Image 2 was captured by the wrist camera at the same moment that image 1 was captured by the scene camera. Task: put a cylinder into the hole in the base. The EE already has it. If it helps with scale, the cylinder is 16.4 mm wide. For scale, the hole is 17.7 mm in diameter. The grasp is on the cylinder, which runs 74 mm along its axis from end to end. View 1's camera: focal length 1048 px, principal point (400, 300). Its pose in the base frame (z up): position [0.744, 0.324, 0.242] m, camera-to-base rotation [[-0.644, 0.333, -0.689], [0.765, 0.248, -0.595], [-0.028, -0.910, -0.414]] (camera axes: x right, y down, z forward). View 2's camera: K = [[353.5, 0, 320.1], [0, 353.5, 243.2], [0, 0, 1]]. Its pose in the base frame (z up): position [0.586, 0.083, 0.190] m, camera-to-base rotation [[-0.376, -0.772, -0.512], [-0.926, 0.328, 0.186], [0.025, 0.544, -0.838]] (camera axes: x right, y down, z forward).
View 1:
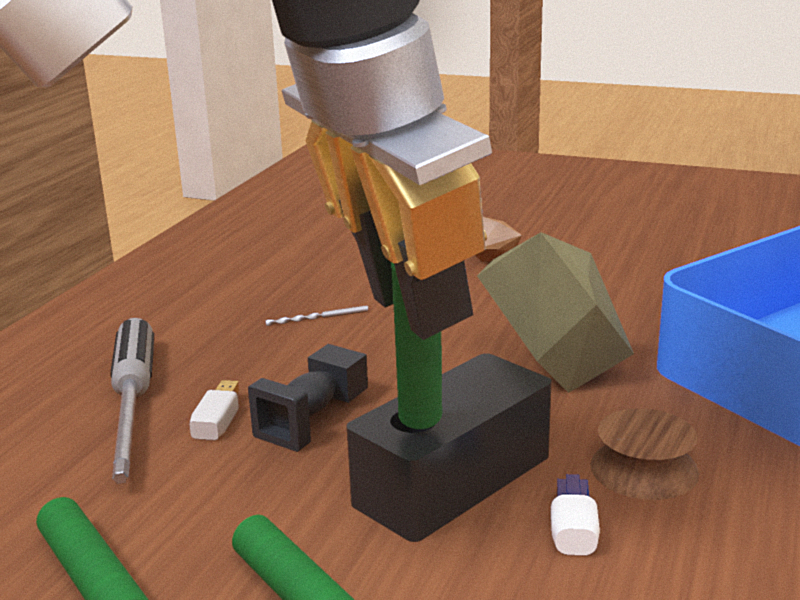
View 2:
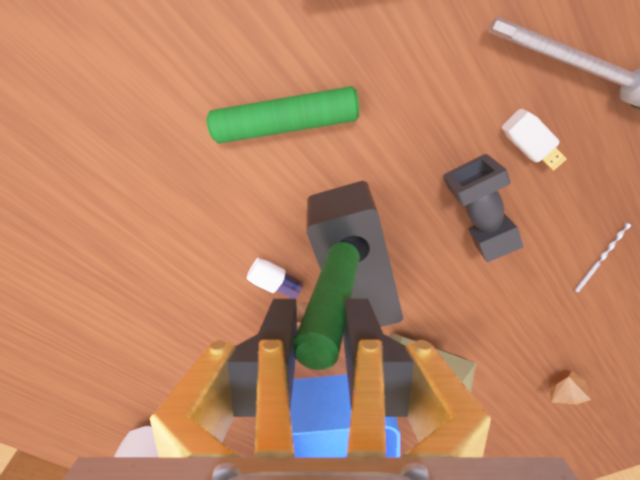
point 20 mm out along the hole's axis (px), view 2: (357, 273)
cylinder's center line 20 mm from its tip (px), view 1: (419, 377)
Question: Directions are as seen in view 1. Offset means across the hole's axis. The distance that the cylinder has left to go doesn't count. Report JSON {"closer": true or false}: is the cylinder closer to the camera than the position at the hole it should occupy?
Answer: {"closer": true}
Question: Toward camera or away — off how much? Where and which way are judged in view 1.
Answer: 4.4 mm toward the camera.
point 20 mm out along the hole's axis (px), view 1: (412, 374)
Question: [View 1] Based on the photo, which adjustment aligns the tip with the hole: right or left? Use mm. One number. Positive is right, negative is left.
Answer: -2.6
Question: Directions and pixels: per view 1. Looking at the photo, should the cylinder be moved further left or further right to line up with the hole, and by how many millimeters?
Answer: Further left, 2.6 mm
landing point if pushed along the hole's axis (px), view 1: (420, 426)
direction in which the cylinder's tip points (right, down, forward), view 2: [0.20, -0.43, 0.88]
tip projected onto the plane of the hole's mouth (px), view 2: (343, 250)
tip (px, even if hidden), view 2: (344, 254)
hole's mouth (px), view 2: (353, 249)
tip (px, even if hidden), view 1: (420, 416)
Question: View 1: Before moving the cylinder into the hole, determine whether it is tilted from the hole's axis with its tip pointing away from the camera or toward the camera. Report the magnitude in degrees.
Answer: 14.5 degrees away
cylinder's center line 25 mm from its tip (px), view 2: (336, 279)
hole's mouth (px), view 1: (413, 420)
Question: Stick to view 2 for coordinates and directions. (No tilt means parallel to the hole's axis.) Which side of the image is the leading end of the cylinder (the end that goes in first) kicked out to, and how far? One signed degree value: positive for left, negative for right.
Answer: -11.3°
